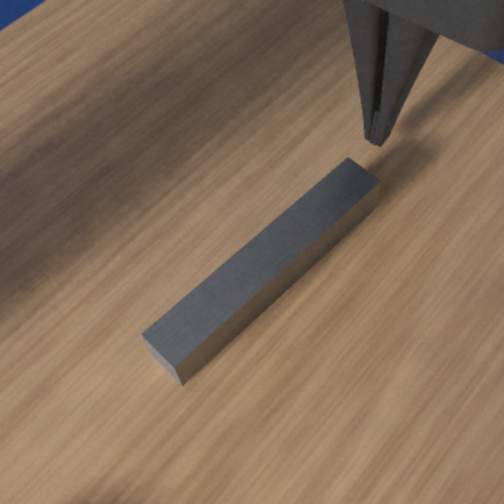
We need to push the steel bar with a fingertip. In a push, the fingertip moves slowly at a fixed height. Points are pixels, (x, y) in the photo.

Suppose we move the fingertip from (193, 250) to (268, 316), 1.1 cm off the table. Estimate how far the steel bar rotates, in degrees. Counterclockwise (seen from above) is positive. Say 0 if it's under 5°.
30
